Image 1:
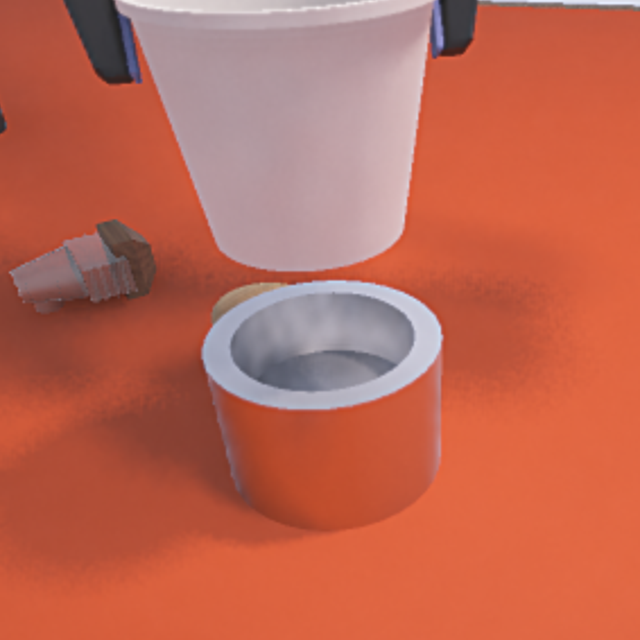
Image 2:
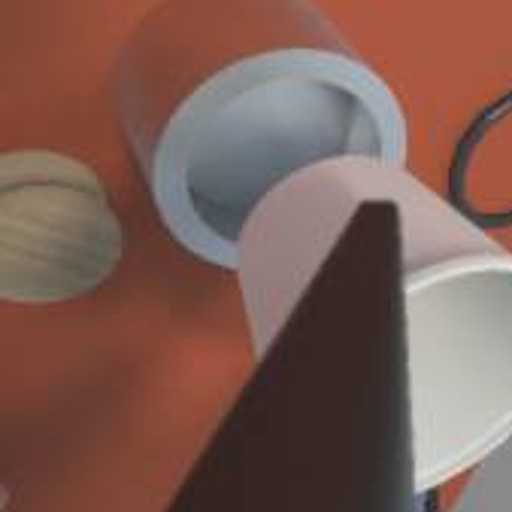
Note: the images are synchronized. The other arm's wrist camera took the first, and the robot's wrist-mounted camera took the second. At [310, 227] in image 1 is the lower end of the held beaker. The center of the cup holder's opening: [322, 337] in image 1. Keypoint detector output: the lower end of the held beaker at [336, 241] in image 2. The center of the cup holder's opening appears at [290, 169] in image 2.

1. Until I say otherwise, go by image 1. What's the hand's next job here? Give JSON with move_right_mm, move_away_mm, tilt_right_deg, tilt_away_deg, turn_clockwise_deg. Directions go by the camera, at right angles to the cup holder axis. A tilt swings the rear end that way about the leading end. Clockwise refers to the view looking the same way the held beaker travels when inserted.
{"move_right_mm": 0.0, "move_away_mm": 0.0, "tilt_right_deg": 0, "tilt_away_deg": 0, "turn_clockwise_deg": 0}
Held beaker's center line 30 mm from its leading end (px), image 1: [291, 63]
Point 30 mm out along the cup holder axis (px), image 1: [308, 209]
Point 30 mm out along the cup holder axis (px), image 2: [344, 253]
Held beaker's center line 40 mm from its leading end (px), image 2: [429, 384]
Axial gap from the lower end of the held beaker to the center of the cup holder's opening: 26.1 mm
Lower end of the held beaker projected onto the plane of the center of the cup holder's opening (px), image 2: [290, 169]
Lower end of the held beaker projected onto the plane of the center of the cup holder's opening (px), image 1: [322, 337]
